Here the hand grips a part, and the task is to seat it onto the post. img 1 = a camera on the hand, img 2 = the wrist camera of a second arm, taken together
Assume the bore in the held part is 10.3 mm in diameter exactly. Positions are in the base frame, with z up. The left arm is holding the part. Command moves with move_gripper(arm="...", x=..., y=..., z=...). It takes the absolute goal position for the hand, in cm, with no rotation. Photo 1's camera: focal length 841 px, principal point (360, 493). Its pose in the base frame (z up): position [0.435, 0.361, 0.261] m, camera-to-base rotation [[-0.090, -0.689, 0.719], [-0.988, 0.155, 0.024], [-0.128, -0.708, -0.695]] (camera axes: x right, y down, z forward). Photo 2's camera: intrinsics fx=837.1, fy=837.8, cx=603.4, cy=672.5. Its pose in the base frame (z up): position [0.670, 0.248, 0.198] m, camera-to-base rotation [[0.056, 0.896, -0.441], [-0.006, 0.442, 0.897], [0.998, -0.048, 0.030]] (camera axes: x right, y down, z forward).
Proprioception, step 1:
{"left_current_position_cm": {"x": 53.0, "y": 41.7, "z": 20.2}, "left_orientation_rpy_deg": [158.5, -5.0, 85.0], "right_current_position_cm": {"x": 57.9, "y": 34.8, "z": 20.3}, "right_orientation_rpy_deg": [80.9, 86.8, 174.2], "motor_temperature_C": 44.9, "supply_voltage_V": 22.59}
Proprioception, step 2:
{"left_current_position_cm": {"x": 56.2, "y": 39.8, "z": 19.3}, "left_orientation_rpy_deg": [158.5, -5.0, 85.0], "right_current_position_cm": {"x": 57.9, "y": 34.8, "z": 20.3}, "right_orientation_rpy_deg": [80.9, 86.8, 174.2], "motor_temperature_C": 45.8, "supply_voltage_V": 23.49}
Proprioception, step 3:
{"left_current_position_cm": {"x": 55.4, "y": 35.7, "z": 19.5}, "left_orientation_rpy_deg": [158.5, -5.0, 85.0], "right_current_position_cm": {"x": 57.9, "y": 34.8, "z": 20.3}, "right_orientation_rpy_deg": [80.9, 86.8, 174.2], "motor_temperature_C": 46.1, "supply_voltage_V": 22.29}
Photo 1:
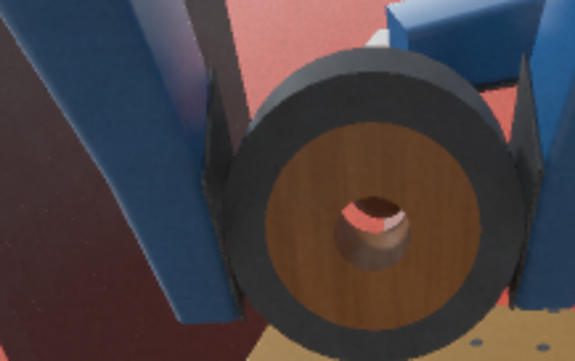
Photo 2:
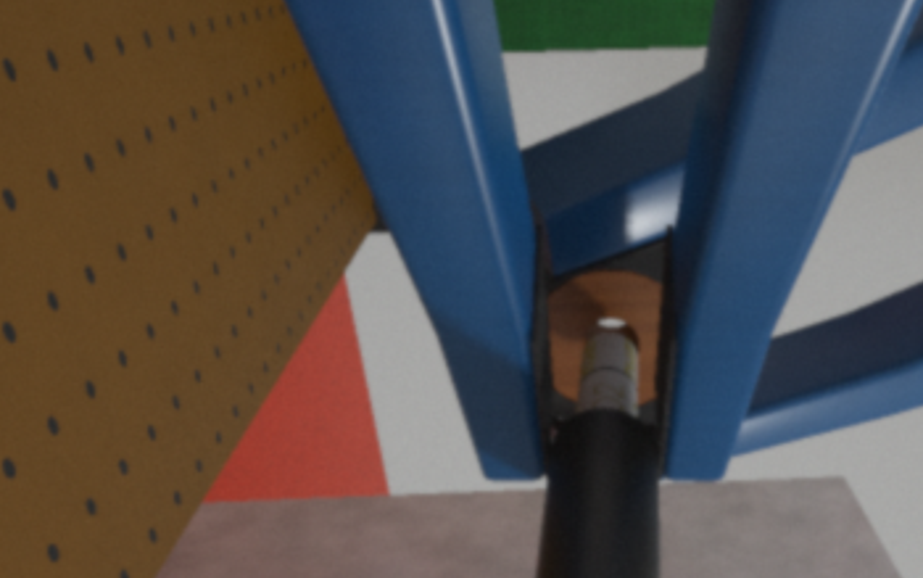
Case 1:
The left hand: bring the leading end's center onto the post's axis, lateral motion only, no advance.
move_gripper(arm="left", x=55.4, y=35.7, z=19.5)
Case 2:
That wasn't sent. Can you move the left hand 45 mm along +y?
move_gripper(arm="left", x=55.4, y=40.2, z=19.5)
